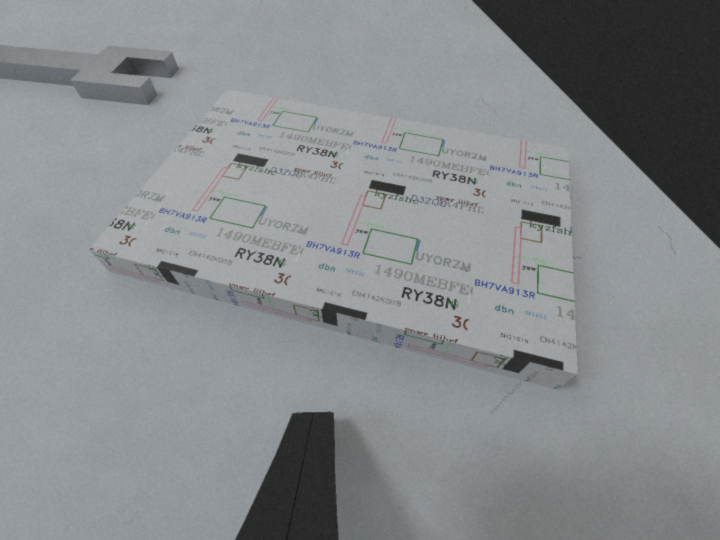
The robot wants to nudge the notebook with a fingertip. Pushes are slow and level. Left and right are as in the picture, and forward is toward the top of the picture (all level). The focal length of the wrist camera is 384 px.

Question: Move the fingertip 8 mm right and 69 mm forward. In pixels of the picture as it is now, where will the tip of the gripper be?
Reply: [352, 212]

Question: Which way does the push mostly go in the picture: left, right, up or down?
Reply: up

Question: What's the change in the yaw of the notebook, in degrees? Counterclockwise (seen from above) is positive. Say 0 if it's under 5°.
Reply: 0
